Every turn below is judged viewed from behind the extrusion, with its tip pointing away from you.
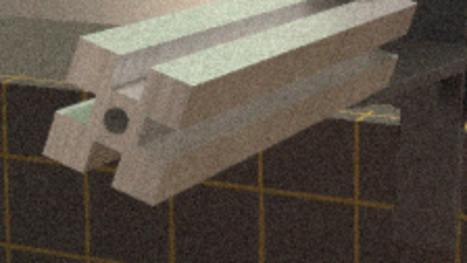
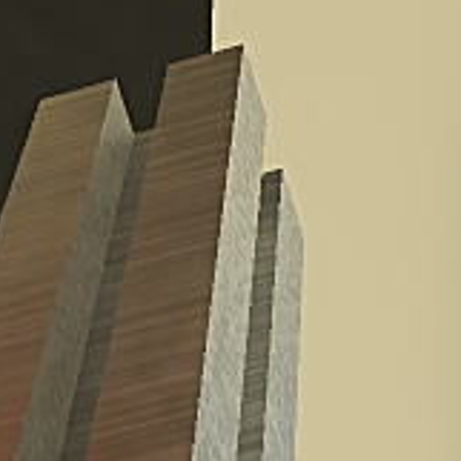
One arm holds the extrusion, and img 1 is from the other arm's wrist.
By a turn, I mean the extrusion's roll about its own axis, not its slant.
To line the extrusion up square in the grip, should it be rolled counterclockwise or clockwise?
Clockwise
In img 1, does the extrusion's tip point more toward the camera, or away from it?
Toward
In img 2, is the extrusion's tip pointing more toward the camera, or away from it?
Away
